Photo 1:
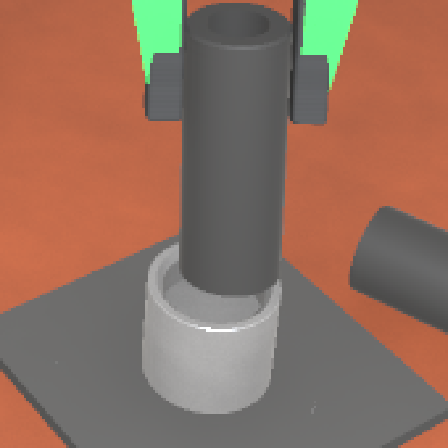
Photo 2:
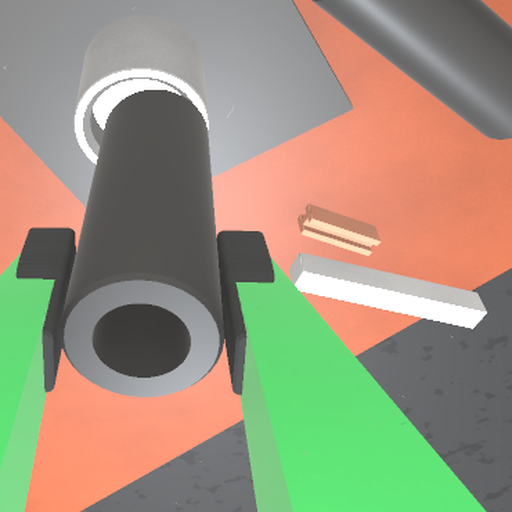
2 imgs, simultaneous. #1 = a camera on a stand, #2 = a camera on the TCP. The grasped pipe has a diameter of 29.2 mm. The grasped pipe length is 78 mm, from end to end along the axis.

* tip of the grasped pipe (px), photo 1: x=229, y=267
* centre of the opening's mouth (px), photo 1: x=214, y=282
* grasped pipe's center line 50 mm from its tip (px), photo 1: x=234, y=115
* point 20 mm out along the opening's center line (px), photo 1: x=219, y=229
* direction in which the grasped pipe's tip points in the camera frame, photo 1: [0.03, 0.92, 0.38]
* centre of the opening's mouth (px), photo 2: x=141, y=127
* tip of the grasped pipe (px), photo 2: x=155, y=137
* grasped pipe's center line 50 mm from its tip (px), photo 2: x=148, y=245
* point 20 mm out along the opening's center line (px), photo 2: x=140, y=171
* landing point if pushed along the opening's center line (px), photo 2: x=155, y=126
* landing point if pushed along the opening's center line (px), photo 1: x=228, y=281

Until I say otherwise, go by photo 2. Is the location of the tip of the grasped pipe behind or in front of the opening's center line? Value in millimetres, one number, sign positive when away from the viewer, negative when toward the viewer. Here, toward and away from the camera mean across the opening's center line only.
-0.6

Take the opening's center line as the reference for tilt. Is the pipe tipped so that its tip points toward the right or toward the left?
Its tip points toward the right.

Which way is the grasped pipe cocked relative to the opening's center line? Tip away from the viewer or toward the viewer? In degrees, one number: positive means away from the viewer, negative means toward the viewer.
8

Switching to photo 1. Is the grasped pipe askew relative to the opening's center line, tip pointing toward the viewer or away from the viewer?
toward

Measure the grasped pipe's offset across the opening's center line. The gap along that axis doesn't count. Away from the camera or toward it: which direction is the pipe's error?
Away from the camera.

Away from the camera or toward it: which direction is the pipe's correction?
Toward the camera.
